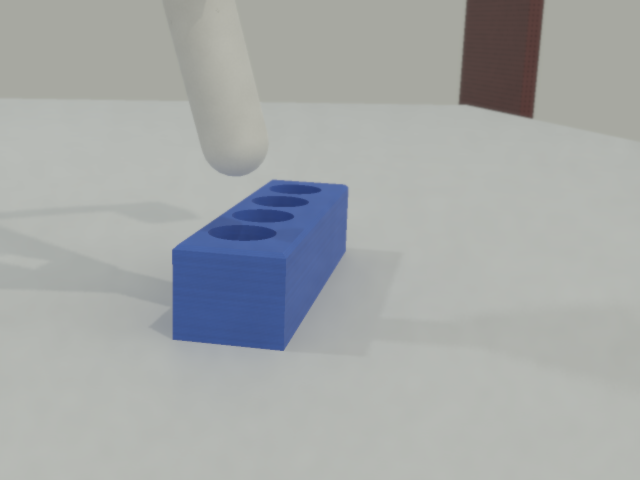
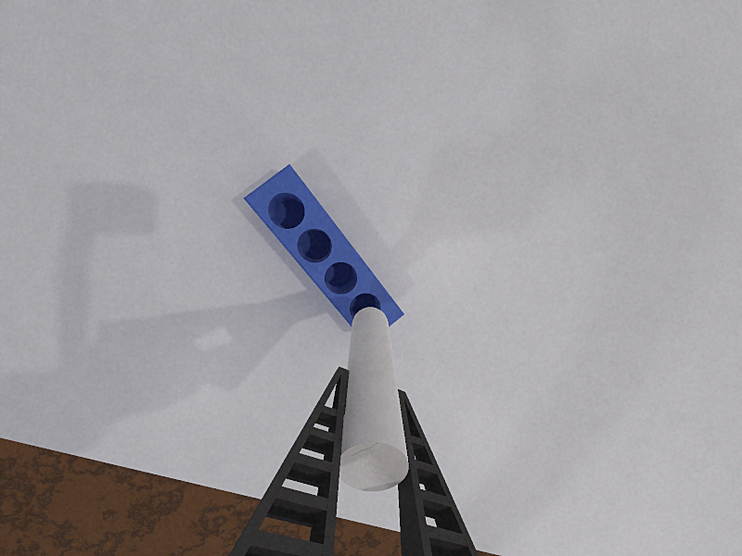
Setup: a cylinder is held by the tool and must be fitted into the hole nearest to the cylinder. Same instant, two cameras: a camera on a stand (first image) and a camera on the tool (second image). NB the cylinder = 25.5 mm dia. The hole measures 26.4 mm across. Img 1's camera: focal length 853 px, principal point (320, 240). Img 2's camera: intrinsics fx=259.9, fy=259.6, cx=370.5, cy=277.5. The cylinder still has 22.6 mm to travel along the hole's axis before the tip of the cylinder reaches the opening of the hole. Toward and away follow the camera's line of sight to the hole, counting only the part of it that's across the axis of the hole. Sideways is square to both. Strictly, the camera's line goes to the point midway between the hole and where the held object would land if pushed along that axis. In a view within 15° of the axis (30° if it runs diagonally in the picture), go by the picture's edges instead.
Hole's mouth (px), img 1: (242, 232)
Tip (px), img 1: (243, 174)
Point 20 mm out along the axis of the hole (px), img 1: (243, 181)
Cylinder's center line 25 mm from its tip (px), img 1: (226, 110)
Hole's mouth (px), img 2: (365, 308)
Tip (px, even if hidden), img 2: (370, 316)
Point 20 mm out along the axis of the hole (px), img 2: (369, 315)
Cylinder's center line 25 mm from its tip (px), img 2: (370, 335)
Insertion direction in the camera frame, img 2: [-0.18, -0.15, 0.97]
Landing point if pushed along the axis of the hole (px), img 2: (365, 308)
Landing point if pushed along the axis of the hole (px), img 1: (242, 232)
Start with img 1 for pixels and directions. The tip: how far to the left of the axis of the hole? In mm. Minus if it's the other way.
0.1
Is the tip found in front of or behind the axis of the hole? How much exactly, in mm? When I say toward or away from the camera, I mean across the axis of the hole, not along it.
0.1 mm behind
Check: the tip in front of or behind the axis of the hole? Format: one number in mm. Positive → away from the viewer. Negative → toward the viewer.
0.1
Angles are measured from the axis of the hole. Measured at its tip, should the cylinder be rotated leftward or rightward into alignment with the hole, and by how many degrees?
Leftward, 15°
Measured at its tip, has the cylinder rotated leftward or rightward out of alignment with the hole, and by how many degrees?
Rightward, 15°
